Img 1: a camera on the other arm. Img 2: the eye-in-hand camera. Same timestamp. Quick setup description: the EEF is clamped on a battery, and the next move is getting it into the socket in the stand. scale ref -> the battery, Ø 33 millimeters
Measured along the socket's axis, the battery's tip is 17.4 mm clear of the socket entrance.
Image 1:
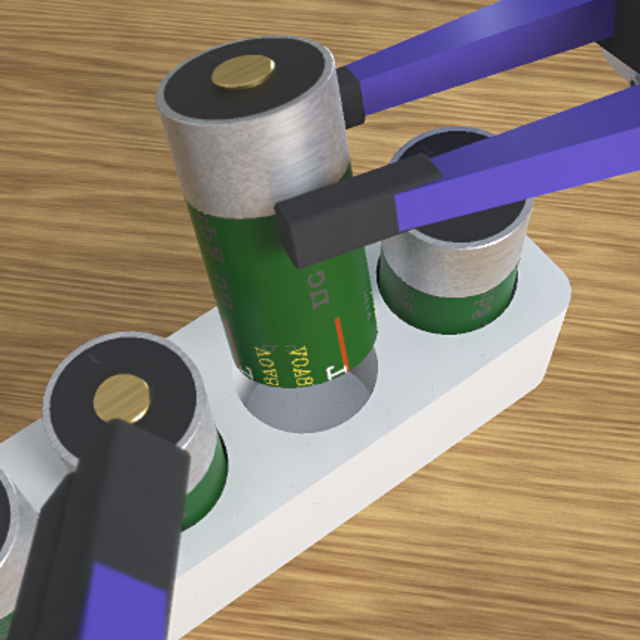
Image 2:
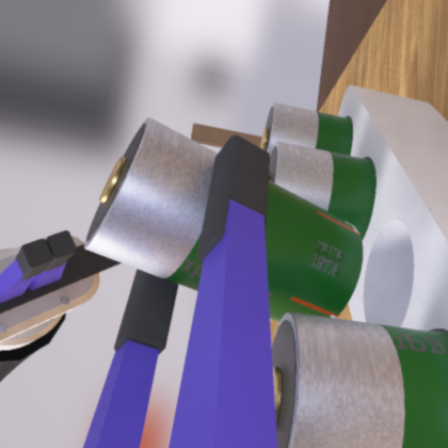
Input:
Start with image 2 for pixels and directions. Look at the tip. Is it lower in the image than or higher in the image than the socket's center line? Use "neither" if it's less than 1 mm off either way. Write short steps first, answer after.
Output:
Tip at (324, 275), socket at (385, 280)
Gap along the axis ≈ 17.4 mm
Pushed straight in, it lands at (382, 284)
Its miss has a component of 4.9 px toward the bottom of the picture
Scale that way ≈ 3.52 px/mm
Offset = 4.9 / 3.52 = 1.4 mm
=> lower

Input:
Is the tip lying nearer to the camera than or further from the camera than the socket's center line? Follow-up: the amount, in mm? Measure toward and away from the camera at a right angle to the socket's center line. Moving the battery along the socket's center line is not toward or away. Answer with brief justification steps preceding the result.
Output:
Image 2: tip at (324, 275), socket at (385, 280)
Image 1: tip at (304, 339), socket at (305, 367)
Let g be the gap along the axis, d the offset away from image 2's camera, and s the offset downward in image 2
s ≈ 1.4 mm
In image 2 it looks 16.9 mm out along the axis: 0.92 g + 0.38 d = 16.9
In image 1 it looks 6.3 mm out along the axis: 0.49 g - 0.81 d - 0.33 s = 6.3
Solving: g = 17.5 mm, d = 2.2 mm
=> 2.2 mm further

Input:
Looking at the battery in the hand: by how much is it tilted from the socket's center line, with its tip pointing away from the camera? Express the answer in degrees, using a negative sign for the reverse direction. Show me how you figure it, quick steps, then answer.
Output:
If it were straight, the battery would be seen about 75° from end-on
It's seen about 58° from end-on
Its rear end leans 75 - 58 = 17° nearer to the camera, so its tip points further from the camera
=> 17

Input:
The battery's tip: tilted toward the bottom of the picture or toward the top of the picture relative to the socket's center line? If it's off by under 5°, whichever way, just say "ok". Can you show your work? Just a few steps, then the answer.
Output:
Tip at (324, 275)
50 mm back along its center line: (160, 201)
If it were straight, that would be at (143, 247)
The difference has a component of 46.2 px toward the top of the picture
At about 3.99 px/mm, that's 46.2 / 3.99 = 11.6 mm
Its rear end leans asin(11.6 / 50) = 13° that way, so its tip points toward the bottom of the picture
=> down

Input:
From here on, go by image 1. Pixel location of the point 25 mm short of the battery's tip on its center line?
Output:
(282, 244)

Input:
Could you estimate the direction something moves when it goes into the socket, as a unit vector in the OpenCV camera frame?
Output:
[0.04, 0.38, 0.92]

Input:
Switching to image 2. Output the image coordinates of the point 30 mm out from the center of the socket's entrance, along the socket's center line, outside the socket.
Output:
(282, 264)

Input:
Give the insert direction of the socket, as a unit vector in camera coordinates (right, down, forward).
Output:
[0.97, 0.17, 0.17]

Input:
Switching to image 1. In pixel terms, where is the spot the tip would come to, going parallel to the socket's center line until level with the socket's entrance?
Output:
(307, 376)

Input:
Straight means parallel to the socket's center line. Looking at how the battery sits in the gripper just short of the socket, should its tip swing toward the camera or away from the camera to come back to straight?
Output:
Its tip should swing 21° away from the camera.

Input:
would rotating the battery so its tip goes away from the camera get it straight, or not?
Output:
yes

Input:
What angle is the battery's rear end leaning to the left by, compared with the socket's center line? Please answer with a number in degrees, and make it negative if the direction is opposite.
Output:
6
